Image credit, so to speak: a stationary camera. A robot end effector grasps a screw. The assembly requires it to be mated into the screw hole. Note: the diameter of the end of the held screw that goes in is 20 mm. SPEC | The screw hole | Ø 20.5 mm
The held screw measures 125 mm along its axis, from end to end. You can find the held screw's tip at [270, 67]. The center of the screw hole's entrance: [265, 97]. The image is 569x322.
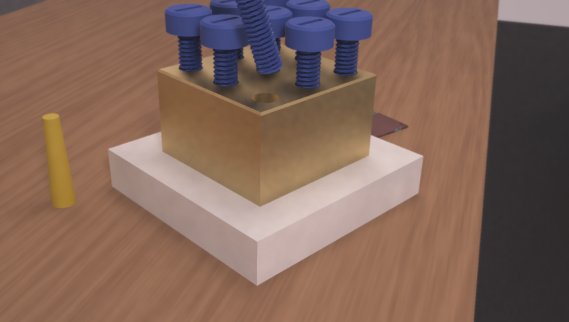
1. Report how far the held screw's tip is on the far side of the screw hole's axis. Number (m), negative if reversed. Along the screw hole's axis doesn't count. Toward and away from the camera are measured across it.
+0.0005

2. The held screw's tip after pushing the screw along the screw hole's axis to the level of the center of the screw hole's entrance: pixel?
[269, 97]

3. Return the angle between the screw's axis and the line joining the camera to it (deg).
65

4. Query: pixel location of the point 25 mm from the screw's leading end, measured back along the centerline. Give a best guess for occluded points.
[260, 37]

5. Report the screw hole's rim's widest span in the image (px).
27

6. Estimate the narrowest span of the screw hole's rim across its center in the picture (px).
10

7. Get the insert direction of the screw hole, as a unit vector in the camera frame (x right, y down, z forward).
[-0.02, 0.89, 0.45]

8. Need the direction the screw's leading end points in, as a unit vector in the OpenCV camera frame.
[0.25, 0.80, 0.55]

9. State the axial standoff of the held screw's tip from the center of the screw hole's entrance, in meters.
0.0234

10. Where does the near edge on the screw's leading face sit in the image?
[270, 73]

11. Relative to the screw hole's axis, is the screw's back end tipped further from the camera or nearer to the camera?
Nearer

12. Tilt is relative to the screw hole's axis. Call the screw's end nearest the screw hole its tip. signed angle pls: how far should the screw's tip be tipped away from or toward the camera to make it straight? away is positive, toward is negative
-8°

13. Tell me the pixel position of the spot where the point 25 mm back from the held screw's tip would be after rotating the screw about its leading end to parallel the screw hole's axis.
[270, 34]

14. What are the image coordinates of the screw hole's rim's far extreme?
[265, 93]
